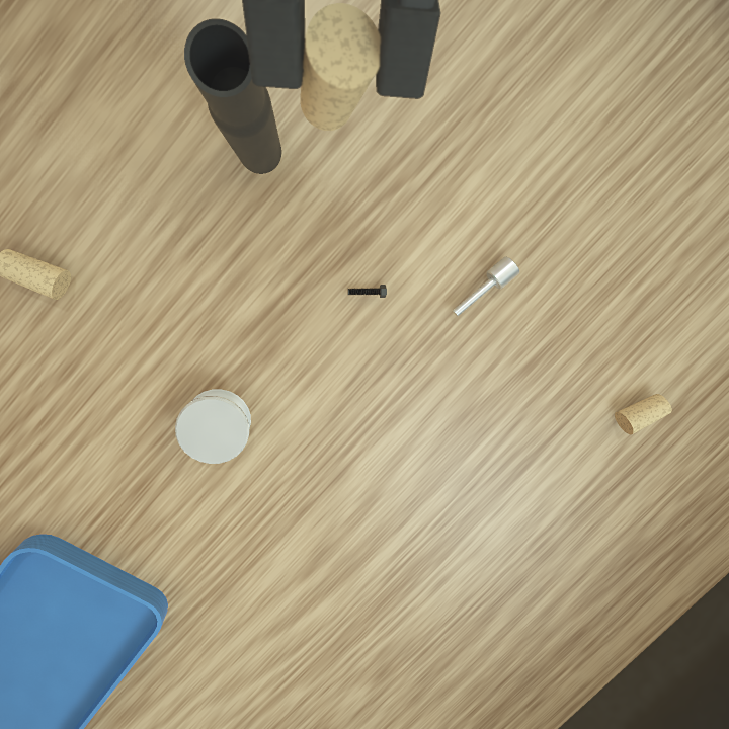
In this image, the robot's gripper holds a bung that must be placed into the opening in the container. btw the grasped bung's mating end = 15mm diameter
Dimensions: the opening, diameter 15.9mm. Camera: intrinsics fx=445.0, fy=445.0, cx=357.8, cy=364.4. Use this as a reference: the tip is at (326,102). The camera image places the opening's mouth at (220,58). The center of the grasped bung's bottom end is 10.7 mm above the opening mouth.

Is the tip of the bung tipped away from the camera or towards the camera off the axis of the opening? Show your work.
Tip at (326,102)
20 mm back along its center line: (338,64)
If it were straight, that would be at (330,72)
The difference has a component of 6.9 px away from the camera
At about 5.17 px/mm, that's 6.9 / 5.17 = 1.3 mm
Its rear end leans asin(1.3 / 20) = 4° that way, so its tip points towards the camera
Final answer: towards
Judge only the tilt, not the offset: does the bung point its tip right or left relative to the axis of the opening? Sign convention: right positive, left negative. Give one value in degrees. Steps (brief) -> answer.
Tip at (326,102)
20 mm back along its center line: (338,64)
If it were straight, that would be at (330,72)
The difference has a component of 9.4 px right
At about 4.53 px/mm, that's 9.4 / 4.53 = 2.1 mm
Its rear end leans asin(2.1 / 20) = 6° that way, so its tip points left
Final answer: -6
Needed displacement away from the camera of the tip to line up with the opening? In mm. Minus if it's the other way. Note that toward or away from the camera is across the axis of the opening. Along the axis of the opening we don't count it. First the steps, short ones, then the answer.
Tip at (326,102), opening at (220,58)
Gap along the axis ≈ 10.7 mm
Pushed straight in, it lands at (324,115)
Its miss has a component of 70.7 px towards the camera
Scale that way ≈ 4.05 px/mm
Offset = 70.7 / 4.05 = 17.5 mm
Final answer: +17.5
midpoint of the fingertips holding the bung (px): (339,72)
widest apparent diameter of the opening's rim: 68 px
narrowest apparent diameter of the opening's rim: 58 px
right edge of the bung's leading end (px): (351,100)
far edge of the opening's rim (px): (213,25)
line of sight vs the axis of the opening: 22°
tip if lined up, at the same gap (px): (212,40)
